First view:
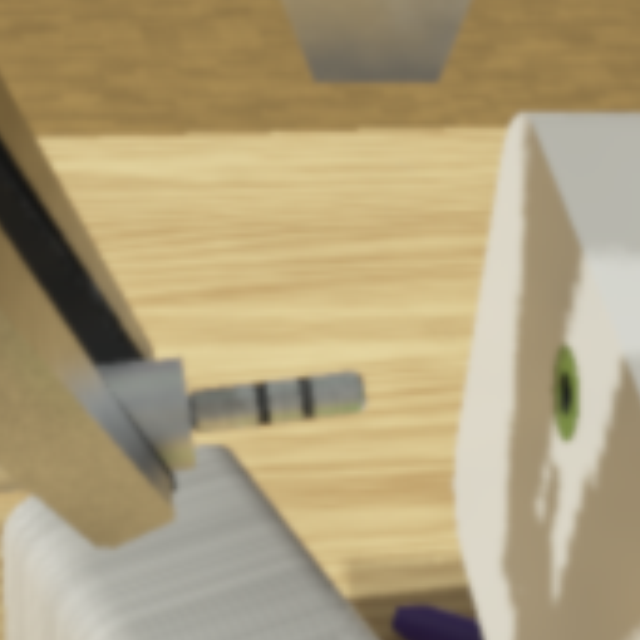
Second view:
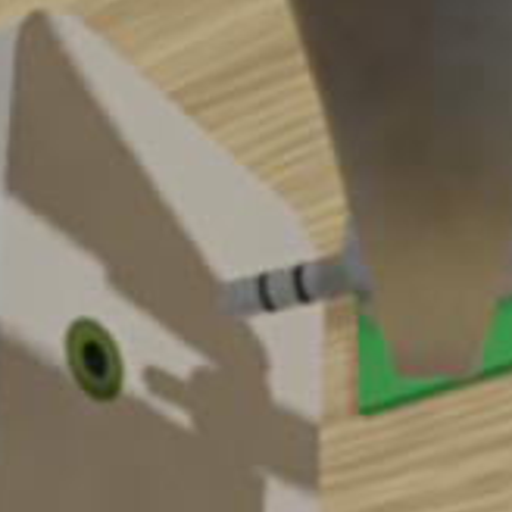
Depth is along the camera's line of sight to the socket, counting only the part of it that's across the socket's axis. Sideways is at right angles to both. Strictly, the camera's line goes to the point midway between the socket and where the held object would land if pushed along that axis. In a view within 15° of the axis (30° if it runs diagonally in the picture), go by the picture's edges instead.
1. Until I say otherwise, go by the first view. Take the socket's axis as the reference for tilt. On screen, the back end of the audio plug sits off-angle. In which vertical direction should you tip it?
Up
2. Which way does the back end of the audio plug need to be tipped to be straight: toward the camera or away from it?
The back end needs to be tipped toward the camera.
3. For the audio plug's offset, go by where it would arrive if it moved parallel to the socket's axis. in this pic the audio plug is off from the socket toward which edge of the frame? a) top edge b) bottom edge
a
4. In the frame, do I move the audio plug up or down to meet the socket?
down
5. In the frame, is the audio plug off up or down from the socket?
up
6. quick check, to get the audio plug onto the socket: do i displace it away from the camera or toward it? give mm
away from the camera, 1.2 mm
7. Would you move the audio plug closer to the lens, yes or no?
No
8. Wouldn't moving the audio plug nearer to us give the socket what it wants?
No
